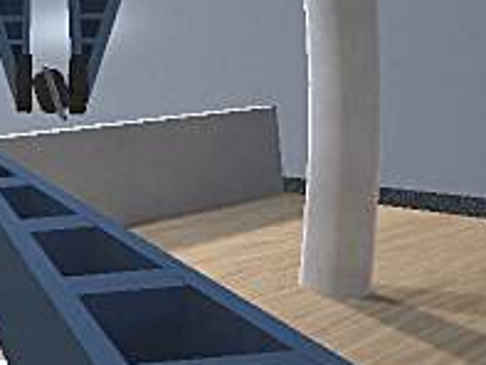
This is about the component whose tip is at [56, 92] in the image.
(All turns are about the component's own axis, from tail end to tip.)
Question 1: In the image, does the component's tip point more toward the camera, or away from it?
toward

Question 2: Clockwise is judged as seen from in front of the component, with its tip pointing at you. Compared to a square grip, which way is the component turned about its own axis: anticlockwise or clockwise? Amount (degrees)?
19° anticlockwise
